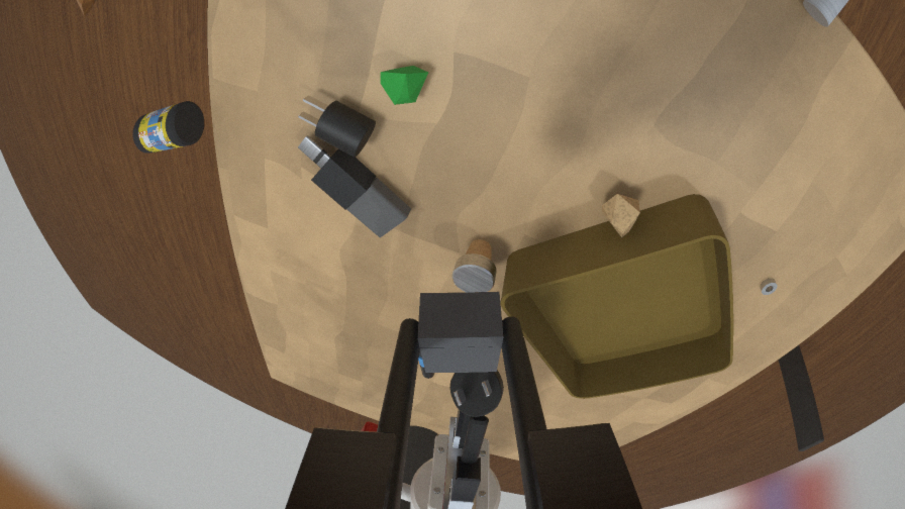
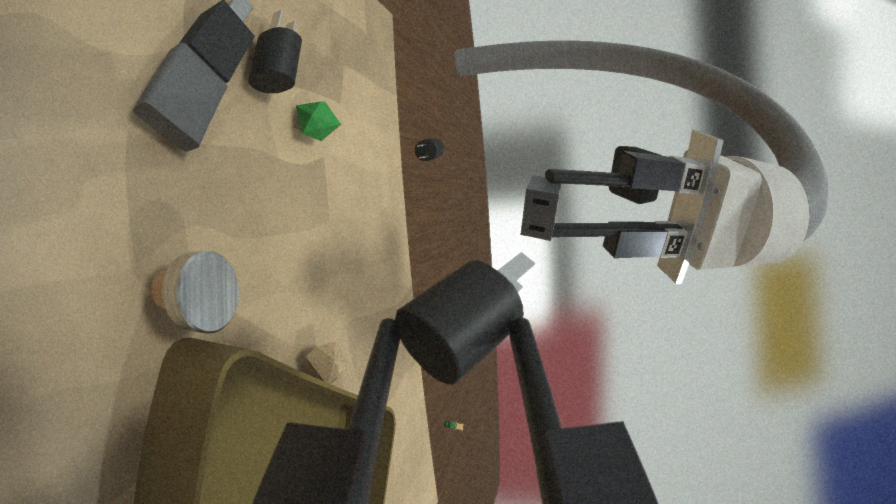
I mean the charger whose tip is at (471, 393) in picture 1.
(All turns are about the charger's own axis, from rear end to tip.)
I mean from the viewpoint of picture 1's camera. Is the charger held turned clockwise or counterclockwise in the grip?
Counterclockwise

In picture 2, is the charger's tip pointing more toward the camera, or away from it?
Away

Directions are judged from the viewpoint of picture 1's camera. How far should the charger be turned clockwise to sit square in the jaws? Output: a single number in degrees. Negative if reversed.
15

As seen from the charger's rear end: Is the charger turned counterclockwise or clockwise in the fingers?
Clockwise

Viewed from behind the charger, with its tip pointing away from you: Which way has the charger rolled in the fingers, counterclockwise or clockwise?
Clockwise
